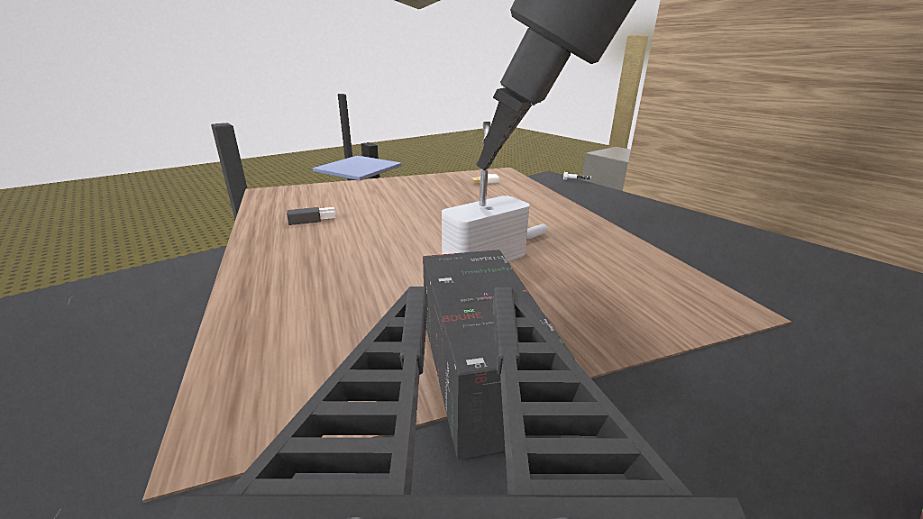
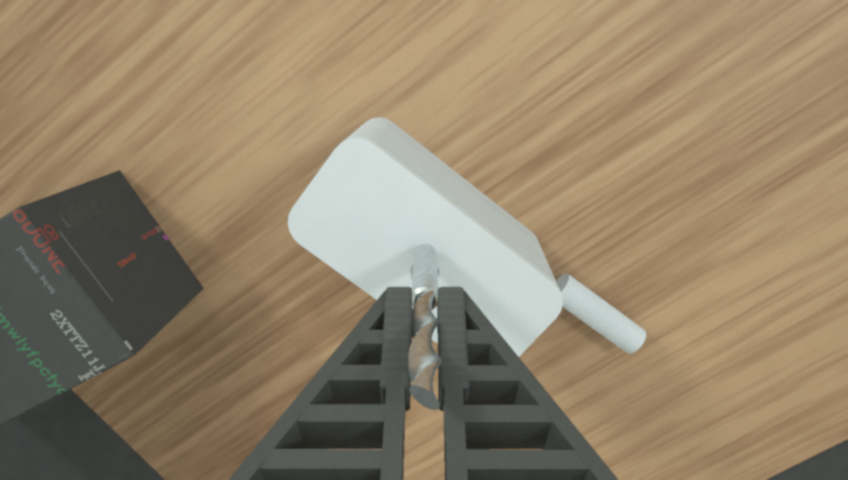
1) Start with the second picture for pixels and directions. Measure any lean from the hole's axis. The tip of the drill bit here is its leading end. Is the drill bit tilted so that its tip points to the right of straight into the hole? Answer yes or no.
no
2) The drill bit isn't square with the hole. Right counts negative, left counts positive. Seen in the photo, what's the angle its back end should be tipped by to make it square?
3°
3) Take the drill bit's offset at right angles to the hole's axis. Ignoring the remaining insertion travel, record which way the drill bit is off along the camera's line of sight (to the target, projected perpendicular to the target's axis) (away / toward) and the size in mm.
Toward, 6.0 mm
